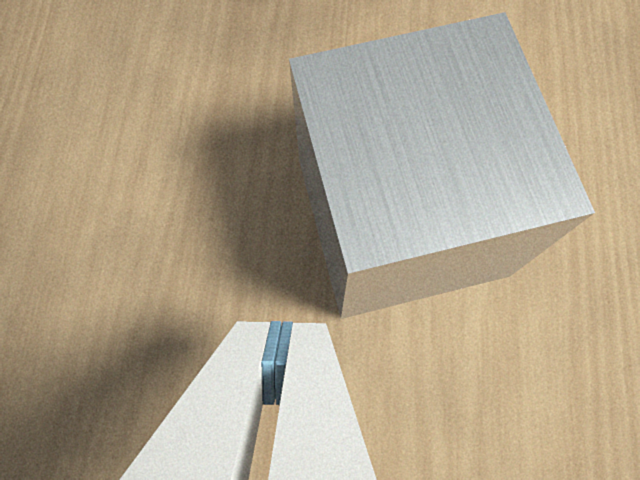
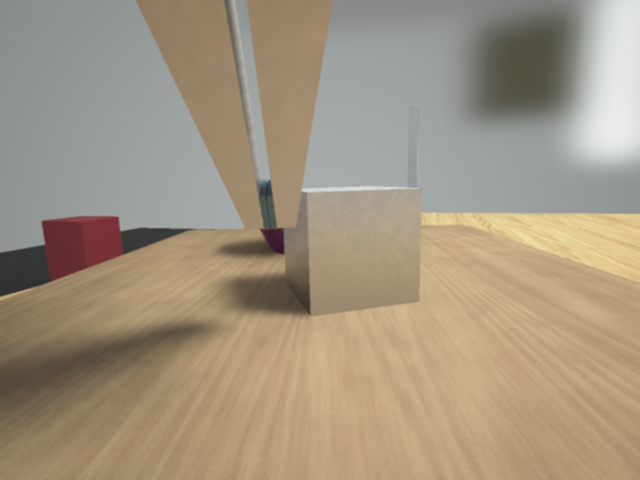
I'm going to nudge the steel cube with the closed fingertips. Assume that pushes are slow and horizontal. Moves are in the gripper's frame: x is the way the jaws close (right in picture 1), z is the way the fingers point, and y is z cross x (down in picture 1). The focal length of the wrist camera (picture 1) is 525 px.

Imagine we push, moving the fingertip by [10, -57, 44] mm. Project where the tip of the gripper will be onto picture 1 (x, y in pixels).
[332, 65]

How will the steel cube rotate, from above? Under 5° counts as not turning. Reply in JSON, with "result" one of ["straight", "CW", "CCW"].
{"result": "CW"}
